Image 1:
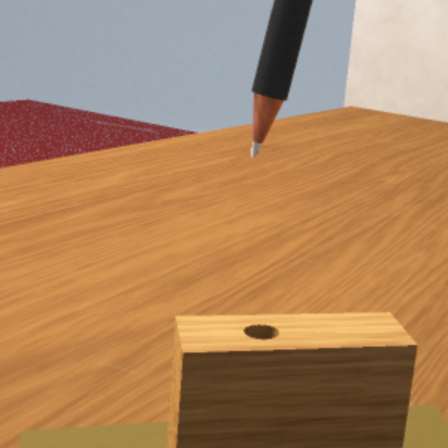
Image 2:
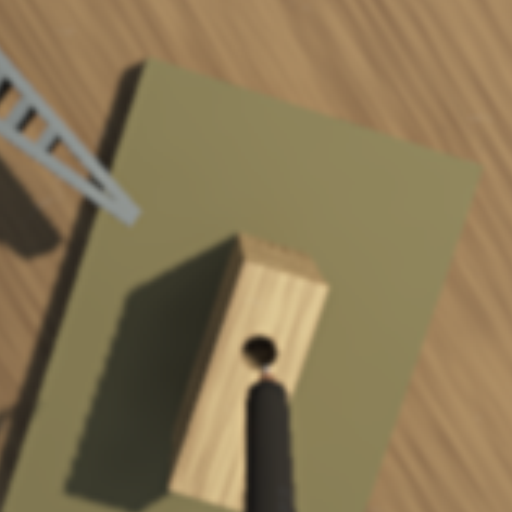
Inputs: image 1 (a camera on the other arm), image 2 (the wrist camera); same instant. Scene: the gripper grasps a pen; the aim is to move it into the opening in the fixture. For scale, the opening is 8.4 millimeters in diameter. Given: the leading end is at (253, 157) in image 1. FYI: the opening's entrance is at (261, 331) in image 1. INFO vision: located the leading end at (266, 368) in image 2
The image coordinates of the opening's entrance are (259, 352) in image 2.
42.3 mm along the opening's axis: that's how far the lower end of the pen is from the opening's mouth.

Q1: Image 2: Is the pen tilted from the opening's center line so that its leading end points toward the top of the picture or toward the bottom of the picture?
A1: up

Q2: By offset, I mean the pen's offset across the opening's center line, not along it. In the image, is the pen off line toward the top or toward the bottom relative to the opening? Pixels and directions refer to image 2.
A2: Toward the top
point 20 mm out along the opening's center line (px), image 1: (269, 251)
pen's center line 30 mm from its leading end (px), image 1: (288, 20)
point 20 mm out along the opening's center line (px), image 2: (263, 374)
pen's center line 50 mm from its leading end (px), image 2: (269, 496)
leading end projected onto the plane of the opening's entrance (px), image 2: (257, 324)
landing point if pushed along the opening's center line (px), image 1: (237, 337)
